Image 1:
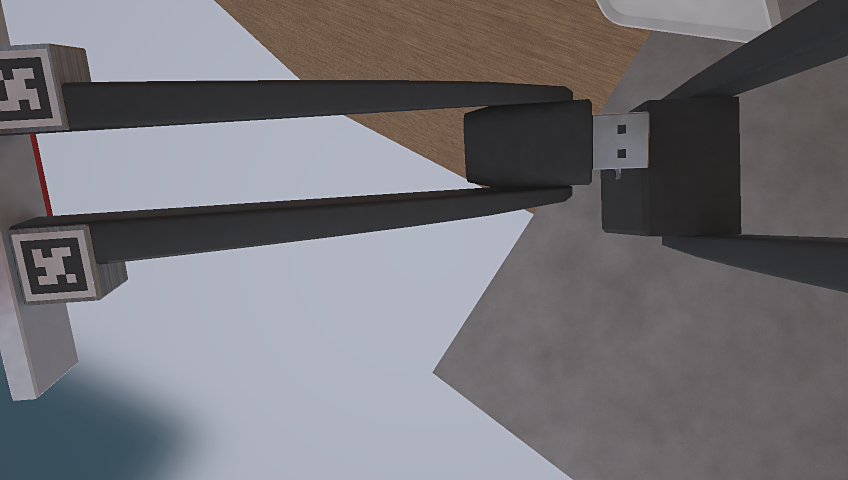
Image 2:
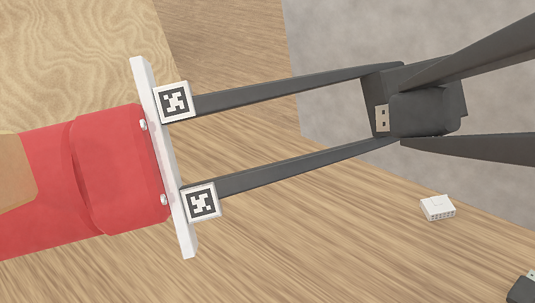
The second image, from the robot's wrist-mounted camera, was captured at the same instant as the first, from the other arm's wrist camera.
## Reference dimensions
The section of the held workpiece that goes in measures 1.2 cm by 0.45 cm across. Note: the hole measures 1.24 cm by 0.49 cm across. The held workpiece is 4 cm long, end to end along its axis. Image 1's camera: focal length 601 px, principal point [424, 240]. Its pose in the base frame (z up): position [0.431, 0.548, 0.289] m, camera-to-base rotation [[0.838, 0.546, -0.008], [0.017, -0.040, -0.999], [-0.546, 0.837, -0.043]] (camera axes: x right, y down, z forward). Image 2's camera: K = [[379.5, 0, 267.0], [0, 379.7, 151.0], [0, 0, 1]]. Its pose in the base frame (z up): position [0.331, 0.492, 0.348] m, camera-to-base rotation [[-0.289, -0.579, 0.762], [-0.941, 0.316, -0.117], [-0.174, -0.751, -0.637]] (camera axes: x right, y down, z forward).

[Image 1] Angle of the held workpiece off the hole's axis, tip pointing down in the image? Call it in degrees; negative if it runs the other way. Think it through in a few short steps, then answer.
Tip at [648, 139]
30 mm back along its center line: [511, 145]
If it were straight, that would be at [511, 144]
The difference has a component of 0.6 px down in the image
At about 4.44 px/mm, that's 0.6 / 4.44 = 0.1 mm
Its rear end leans asin(0.1 / 30) = 0° that way
Final answer: 0
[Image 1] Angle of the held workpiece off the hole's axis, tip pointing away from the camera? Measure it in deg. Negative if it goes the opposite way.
-11
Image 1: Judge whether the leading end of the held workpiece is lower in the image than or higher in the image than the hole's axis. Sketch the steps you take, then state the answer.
Tip at [648, 139], hole at [617, 154]
Gap along the axis ≈ 0.6 mm
Pushed straight in, it lands at [650, 139]
Its miss has a component of 13.7 px up in the image
Scale that way ≈ 4.16 px/mm
Offset = 13.7 / 4.16 = 3.3 mm
Final answer: Higher
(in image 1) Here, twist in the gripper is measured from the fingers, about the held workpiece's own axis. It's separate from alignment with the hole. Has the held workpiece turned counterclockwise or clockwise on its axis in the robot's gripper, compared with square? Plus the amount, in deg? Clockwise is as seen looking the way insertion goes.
Counterclockwise, 1 deg
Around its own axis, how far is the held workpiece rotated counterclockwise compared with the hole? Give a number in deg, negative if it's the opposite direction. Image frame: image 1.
-11
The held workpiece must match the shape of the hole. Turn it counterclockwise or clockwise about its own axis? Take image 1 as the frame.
Counterclockwise
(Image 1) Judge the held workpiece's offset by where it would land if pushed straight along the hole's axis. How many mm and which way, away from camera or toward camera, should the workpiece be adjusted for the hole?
27.2 mm away from the camera.
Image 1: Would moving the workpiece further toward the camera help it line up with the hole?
No
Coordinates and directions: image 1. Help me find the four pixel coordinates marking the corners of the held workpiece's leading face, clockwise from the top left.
[647, 111], [649, 112], [648, 167], [646, 165]
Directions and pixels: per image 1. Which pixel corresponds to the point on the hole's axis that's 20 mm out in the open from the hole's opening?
[541, 157]
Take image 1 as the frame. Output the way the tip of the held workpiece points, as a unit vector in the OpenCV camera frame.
[0.97, -0.01, -0.24]
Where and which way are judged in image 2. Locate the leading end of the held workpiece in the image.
[379, 119]
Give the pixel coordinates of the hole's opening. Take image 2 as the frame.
[429, 104]
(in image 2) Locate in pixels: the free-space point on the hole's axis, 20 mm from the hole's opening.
[458, 100]
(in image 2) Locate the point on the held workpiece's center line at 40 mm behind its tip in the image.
[451, 109]
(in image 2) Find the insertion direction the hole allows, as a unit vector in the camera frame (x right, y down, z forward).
[-0.21, -0.02, 0.98]
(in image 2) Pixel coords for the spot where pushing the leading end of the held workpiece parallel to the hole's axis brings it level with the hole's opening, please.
[378, 119]
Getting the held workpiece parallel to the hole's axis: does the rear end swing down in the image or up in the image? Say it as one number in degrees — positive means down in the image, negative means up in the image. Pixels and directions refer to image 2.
0
